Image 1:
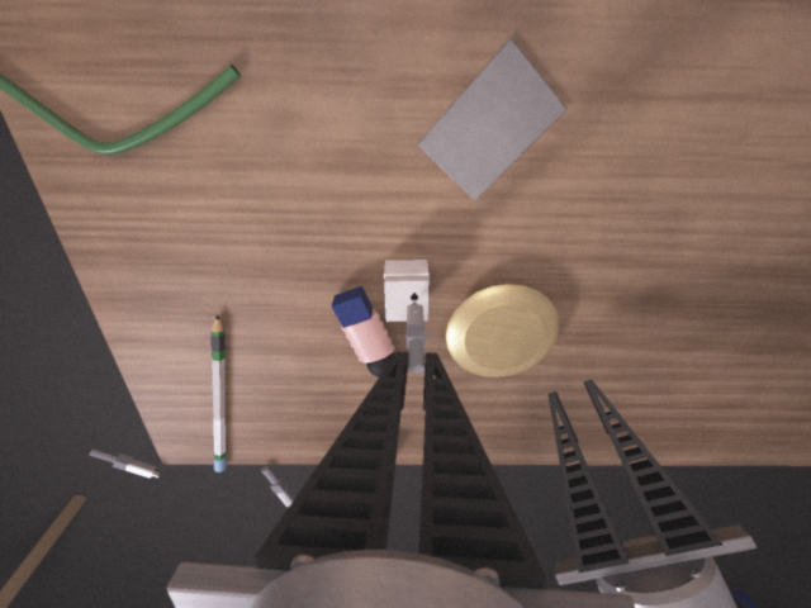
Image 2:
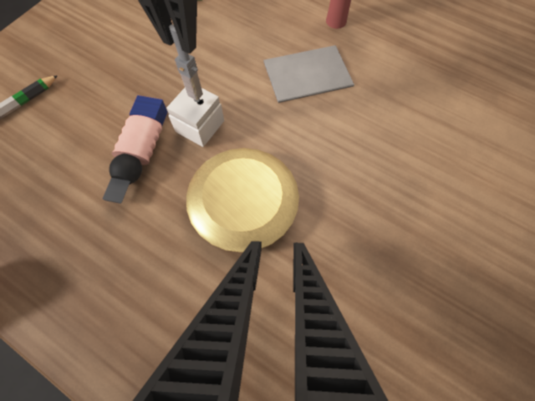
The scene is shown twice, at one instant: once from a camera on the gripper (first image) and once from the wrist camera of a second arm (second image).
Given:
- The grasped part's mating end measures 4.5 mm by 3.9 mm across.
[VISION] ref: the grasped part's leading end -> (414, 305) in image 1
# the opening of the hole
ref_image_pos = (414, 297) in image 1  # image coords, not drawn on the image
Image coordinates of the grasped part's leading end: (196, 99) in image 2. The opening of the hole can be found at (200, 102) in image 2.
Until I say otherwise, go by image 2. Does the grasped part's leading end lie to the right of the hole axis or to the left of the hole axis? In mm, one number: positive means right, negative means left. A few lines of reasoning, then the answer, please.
Tip at (196, 99), hole at (200, 102)
Gap along the axis ≈ 4.5 mm
Pushed straight in, it lands at (198, 104)
Its miss has a component of 2.6 px left
Scale that way ≈ 1.61 px/mm
Offset = 2.6 / 1.61 = 1.6 mm
Answer: -1.6

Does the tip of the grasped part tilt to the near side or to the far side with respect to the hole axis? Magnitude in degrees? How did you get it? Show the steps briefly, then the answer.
Tip at (196, 99)
30 mm back along its center line: (185, 61)
If it were straight, that would be at (186, 62)
The difference has a component of 0.5 px to the far side
At about 1.43 px/mm, that's 0.5 / 1.43 = 0.3 mm
Its rear end leans asin(0.3 / 30) = 1° that way, so its tip points to the near side
Answer: near side, 1°

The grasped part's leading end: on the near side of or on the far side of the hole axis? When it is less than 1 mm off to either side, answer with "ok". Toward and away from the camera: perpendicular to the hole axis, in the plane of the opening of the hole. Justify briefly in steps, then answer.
Image 2: tip at (196, 99), hole at (200, 102)
Image 1: tip at (414, 305), hole at (414, 297)
Let g be the gap along the axis, d the offset away from image 2's camera, and s the offset to the right in image 2
s ≈ -1.6 mm
In image 2 it looks 1.8 mm out along the axis: 0.65 g + 0.76 d = 1.8
In image 1 it looks 4.1 mm out along the axis: 0.49 g - 0.61 d - 0.62 s = 4.1
Solving: g = 4.5 mm, d = -1.5 mm
Answer: near side
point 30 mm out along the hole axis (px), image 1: (416, 329)
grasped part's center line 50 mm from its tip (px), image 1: (416, 368)
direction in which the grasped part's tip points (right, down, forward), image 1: [0.00, -0.51, 0.86]
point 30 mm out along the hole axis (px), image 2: (190, 65)
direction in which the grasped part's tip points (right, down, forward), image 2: [0.01, 0.39, 0.92]
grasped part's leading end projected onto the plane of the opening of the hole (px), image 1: (414, 301)
